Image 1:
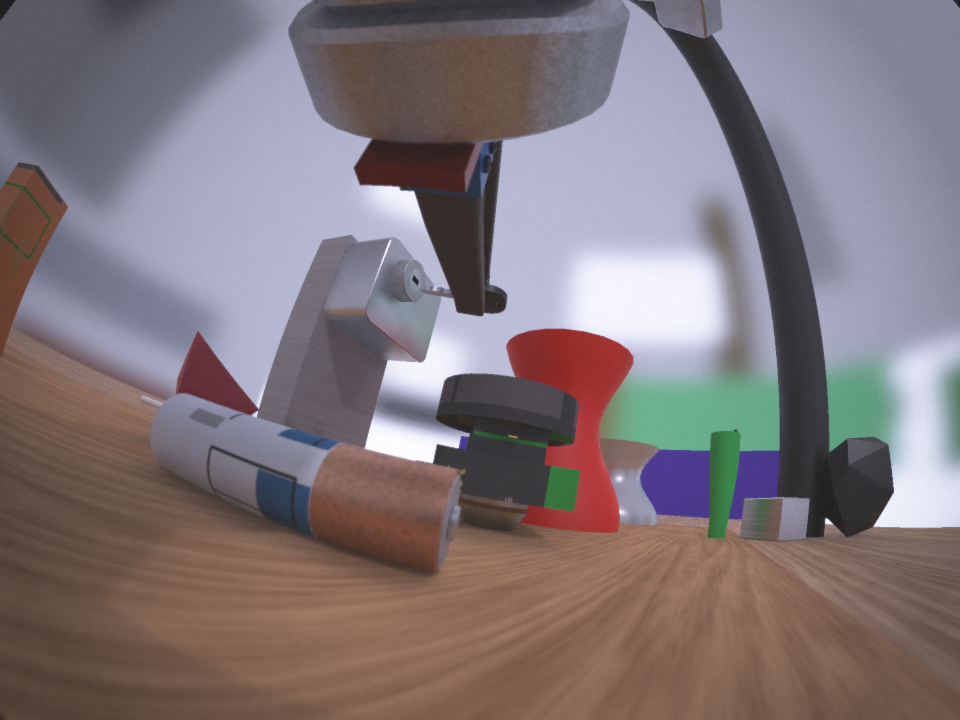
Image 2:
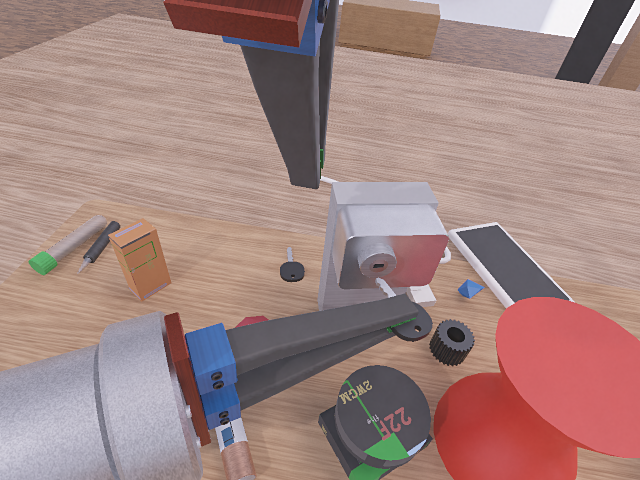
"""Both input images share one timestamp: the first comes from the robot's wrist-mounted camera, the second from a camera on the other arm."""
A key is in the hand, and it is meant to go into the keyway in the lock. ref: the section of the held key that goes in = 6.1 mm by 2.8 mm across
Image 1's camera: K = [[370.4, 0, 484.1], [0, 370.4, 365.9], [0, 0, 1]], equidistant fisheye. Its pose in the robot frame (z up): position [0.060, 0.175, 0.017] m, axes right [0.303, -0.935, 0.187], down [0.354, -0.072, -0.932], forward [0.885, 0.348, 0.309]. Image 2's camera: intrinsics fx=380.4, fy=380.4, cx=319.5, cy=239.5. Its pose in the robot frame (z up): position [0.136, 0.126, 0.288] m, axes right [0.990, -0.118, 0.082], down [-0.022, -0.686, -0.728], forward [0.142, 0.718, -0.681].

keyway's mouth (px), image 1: [415, 280]
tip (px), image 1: [421, 288]
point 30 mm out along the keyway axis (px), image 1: [465, 279]
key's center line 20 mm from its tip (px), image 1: [457, 294]
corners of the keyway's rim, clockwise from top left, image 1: [413, 274], [419, 281], [417, 286], [411, 279]
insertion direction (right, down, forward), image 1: [-0.93, -0.07, 0.35]
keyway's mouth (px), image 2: [378, 265]
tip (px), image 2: [376, 279]
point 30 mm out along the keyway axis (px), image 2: [390, 304]
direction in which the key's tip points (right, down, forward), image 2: [-0.45, -0.63, 0.63]
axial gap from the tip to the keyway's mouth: 6.1 mm
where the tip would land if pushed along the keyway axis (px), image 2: [374, 272]
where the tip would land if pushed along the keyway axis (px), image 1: [411, 288]
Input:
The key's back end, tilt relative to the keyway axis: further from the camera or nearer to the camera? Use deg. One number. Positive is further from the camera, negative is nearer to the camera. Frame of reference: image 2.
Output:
7
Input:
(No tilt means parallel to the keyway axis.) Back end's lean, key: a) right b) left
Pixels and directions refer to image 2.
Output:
a
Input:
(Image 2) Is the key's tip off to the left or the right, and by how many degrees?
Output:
The left, 19°
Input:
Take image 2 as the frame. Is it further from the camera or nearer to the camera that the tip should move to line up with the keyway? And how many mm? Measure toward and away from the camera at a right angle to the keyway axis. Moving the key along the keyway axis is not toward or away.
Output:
5.0 mm nearer
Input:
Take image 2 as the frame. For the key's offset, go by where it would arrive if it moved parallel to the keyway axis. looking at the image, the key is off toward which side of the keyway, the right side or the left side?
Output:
the left side
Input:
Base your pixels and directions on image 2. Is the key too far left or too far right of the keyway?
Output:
left
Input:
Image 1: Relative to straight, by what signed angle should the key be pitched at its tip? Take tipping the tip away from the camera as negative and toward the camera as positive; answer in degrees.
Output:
-17°
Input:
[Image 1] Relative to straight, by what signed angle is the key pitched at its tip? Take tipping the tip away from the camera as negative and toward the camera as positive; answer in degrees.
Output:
+17°
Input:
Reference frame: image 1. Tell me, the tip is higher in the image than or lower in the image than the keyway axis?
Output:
lower
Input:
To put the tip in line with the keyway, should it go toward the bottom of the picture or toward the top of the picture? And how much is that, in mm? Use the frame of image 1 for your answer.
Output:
4.2 mm up
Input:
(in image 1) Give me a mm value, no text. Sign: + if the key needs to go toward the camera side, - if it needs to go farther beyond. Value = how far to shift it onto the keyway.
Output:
-4.5
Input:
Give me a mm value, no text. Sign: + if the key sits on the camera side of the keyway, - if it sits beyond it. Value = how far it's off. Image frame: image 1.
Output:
4.5
